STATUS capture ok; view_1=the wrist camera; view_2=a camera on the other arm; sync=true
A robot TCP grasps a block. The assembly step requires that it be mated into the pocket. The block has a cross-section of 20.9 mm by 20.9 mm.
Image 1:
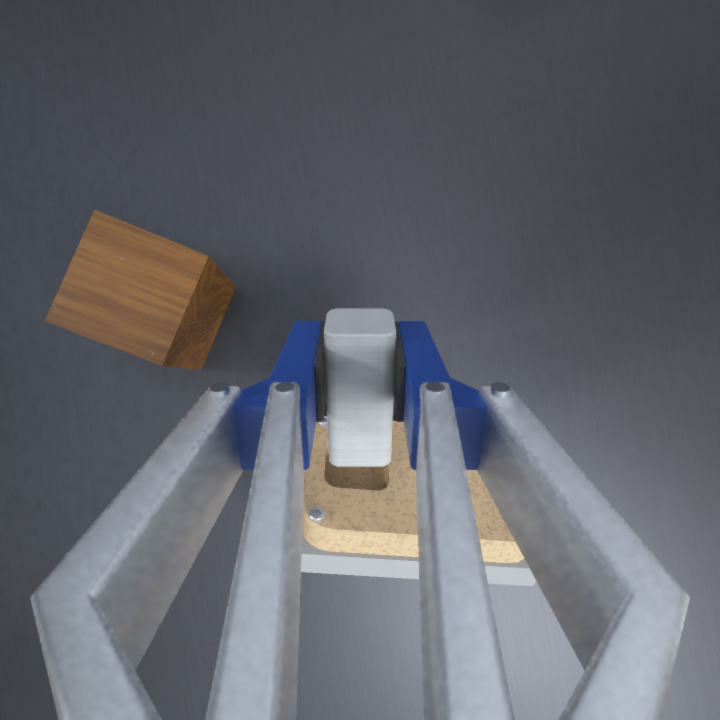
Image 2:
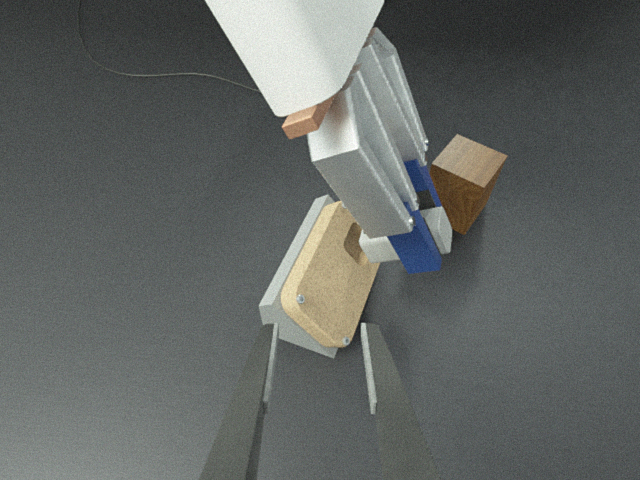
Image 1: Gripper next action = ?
Tilt the block's rear end 8.8° right and 9.7° towards the camera, pivoting on its leading end. Then slide it straight in.
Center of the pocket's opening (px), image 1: [357, 462]
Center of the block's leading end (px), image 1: [360, 447]
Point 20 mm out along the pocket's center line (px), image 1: [364, 423]
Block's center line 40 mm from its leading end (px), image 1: [360, 344]
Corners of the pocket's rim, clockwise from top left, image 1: [327, 435], [386, 441], [390, 491], [323, 486]
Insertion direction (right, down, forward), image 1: [-0.13, 0.78, 0.62]
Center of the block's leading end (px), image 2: [368, 242]
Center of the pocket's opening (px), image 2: [358, 244]
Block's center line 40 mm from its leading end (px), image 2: [432, 231]
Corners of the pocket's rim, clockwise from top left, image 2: [353, 219], [374, 242], [363, 269], [341, 246]
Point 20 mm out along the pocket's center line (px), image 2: [384, 238]
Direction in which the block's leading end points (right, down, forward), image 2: [-0.85, 0.15, 0.51]
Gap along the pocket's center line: 8 mm
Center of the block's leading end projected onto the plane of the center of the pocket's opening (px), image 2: [358, 244]
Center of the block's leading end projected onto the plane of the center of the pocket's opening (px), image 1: [357, 462]
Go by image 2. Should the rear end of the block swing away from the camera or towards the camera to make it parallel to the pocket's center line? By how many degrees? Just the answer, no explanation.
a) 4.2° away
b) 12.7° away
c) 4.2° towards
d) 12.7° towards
d
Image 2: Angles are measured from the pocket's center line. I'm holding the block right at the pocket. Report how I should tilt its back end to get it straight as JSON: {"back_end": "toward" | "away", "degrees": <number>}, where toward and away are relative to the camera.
{"back_end": "toward", "degrees": 12.7}
